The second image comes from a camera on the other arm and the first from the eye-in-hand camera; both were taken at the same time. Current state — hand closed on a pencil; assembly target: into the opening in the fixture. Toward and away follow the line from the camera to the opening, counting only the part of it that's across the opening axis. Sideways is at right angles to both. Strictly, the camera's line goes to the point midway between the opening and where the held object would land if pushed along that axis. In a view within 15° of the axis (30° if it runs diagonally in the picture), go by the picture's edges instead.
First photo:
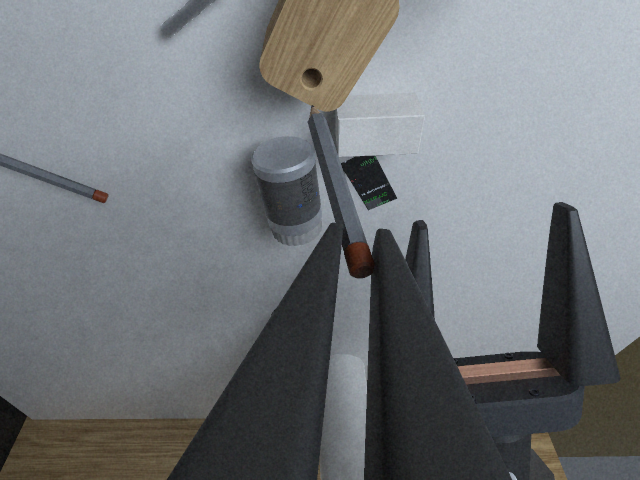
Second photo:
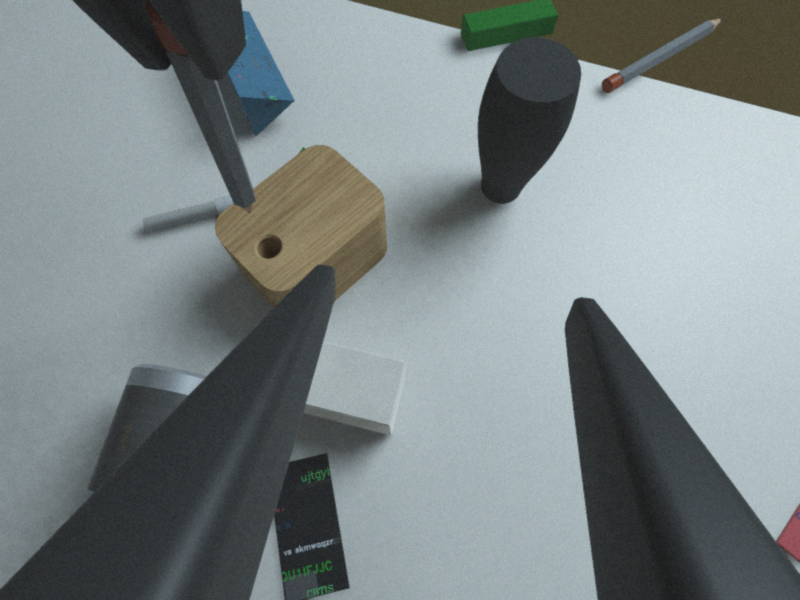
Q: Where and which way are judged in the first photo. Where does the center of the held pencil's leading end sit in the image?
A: [312, 105]
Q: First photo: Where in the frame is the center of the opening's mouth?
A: [311, 79]
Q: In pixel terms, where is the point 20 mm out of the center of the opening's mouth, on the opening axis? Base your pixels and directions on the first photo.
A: [311, 95]
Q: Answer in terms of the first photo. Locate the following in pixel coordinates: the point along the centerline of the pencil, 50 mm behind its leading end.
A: [330, 166]
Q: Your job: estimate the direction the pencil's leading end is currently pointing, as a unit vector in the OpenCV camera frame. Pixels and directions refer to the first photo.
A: [-0.18, -0.76, 0.62]
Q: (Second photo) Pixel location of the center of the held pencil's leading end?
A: [249, 211]
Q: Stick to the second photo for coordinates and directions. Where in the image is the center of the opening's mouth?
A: [268, 247]
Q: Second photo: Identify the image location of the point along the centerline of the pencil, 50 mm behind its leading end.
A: [224, 147]
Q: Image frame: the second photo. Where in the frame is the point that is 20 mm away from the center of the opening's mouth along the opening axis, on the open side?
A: [257, 226]
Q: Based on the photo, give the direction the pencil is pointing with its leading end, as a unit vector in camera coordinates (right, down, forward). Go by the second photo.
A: [-0.12, 0.25, 0.96]
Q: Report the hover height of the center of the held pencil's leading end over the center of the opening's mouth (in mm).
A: 32.2 mm
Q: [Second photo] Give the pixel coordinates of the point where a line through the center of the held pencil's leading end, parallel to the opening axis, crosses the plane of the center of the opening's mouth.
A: [268, 247]
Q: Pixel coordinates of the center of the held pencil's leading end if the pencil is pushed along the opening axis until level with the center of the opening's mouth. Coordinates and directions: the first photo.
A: [311, 79]
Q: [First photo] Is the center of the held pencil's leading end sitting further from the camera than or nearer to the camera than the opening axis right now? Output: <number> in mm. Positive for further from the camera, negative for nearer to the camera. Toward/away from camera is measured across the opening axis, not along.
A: 0.1
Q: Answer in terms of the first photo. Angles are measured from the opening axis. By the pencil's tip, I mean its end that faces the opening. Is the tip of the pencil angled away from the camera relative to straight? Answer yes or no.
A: no
